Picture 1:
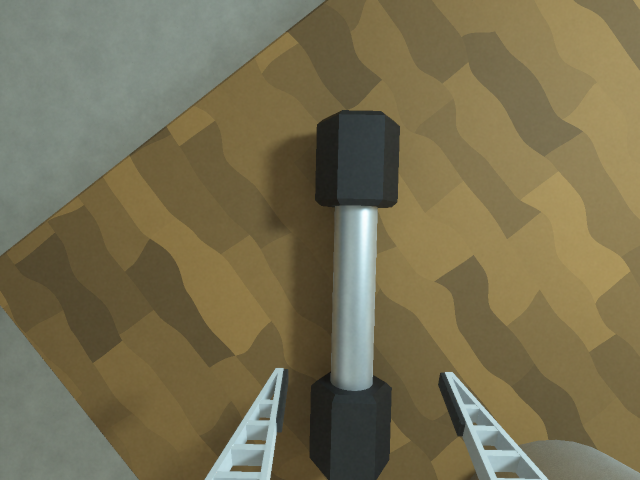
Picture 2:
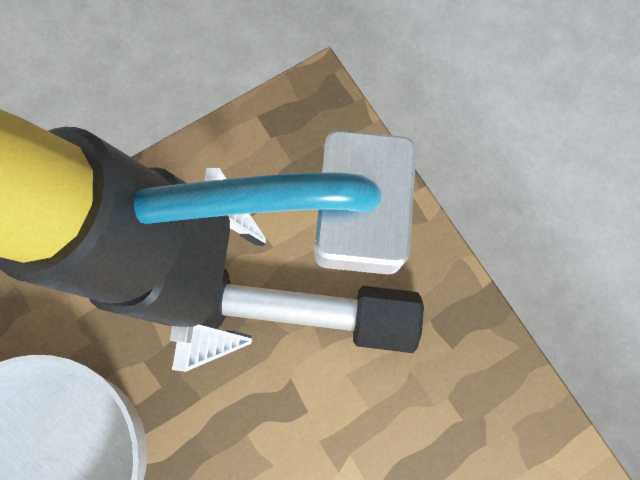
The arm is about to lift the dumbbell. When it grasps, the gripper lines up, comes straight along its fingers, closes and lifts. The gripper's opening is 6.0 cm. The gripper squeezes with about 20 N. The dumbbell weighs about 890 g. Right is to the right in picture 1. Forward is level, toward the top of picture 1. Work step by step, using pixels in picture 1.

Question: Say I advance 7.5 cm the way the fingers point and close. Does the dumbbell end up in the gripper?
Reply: Open fingertips: (300, 283) and (402, 285)
Their height above the table: 1.3 cm
Way in: clear.
The fingers overlap it by 2.1 cm from their tips.
Width at the pads: 2.3 cm
Once gripped, the pads press on it head-on.
Weight: about 890 g
Center of mass: (353, 294)
The pads can hold that.
Answer: Yes
